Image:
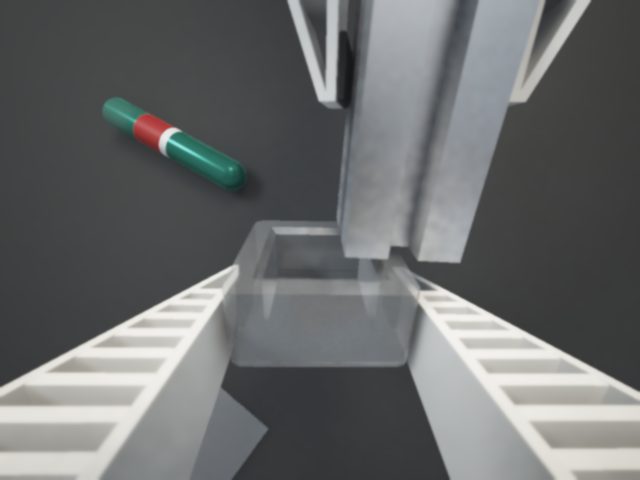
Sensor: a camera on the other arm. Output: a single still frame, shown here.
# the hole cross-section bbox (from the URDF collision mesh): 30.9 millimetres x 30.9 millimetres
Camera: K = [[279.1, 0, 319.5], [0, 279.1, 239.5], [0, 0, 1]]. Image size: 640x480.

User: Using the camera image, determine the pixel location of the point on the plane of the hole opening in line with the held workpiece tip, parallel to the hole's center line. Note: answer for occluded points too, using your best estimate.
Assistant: (387, 248)
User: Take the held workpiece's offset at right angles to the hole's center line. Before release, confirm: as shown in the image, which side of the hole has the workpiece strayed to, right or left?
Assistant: Right
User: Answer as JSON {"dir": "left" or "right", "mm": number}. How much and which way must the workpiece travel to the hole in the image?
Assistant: {"dir": "left", "mm": 20.6}
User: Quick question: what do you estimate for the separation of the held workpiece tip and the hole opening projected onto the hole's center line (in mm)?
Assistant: 4.2 mm
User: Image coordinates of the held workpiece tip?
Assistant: (388, 236)
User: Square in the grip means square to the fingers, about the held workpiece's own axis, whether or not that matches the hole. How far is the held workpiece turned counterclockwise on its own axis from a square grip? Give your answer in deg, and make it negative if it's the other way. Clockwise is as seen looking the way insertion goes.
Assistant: 11
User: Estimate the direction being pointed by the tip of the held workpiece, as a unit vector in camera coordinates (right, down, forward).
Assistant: [-0.06, 0.91, 0.41]
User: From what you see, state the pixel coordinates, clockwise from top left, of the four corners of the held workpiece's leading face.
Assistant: (336, 217), (420, 222), (459, 262), (344, 257)
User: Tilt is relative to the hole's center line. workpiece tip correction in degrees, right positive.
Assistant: 2
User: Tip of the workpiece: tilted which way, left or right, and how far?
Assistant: 2° to the left
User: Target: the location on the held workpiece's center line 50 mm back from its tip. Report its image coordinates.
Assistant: (424, 40)
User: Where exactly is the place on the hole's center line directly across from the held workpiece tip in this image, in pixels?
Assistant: (320, 236)
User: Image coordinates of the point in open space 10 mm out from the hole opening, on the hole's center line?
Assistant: (321, 218)
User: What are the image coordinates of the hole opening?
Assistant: (320, 248)
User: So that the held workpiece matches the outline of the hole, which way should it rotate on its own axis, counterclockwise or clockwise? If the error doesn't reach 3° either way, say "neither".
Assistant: neither
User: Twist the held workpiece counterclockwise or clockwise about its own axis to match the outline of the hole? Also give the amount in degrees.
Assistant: 0°
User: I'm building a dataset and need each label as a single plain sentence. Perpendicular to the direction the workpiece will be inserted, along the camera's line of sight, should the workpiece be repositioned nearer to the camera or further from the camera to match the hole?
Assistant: It should be repositioned nearer to the camera.
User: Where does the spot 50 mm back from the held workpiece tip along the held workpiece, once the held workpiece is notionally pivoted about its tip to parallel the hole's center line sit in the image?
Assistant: (416, 39)
